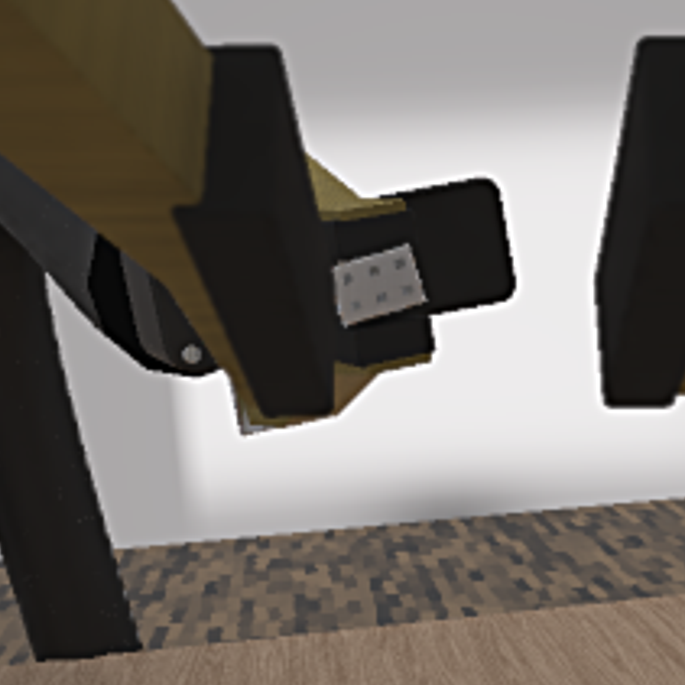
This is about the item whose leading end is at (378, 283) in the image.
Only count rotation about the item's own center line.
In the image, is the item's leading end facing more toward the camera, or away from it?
toward
